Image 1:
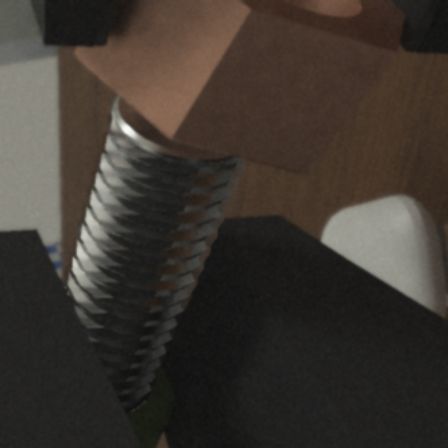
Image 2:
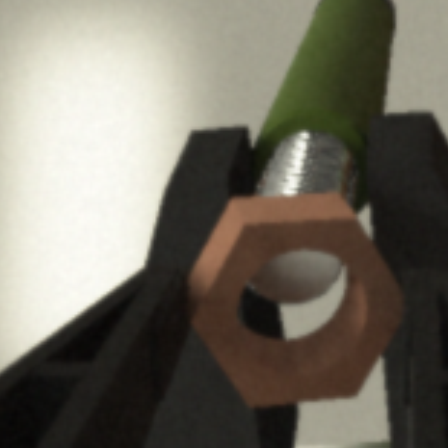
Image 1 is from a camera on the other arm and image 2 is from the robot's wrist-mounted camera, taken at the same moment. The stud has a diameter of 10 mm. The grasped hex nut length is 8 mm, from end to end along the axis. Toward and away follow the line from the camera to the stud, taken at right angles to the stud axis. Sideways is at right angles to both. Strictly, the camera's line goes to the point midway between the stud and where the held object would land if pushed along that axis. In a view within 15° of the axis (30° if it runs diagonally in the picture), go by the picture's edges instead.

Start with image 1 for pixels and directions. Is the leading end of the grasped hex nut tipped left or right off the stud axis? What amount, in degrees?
left, 12°

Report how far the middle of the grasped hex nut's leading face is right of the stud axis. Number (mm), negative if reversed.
0.4

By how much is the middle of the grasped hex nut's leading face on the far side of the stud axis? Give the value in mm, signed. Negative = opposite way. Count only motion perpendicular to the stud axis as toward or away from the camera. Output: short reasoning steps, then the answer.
Image 1: leading end at [199, 92], stud at [184, 114]
Image 2: leading end at [285, 281], stud at [289, 257]
Let g be the gap along the axis, d the offset away from image 1's camera, and s the offset to the right in image 1
s ≈ 0.4 mm
In image 1 it looks 1.6 mm out along the axis: 0.86 g + 0.51 d = 1.6
In image 2 it looks 2.2 mm out along the axis: 0.36 g - 0.92 d + 0.16 s = 2.2
Solving: g = 2.6 mm, d = -1.3 mm
Answer: -1.3

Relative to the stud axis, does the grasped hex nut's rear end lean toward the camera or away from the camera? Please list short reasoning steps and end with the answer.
If it were straight, the grasped hex nut would be seen about 61° from end-on
It's seen about 70° from end-on
Its rear end leans 70 - 61 = 9° away from the camera, so its leading end points toward the camera
Answer: away

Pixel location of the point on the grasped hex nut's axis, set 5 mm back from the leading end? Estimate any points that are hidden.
[242, 22]

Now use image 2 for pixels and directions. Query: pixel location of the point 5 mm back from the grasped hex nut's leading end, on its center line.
[295, 300]

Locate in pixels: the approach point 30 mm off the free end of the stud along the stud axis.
[251, 407]

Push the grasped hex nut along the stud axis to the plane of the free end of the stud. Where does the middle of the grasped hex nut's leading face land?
[288, 271]

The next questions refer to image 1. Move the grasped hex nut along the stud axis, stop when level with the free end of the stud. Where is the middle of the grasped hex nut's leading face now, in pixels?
[187, 126]
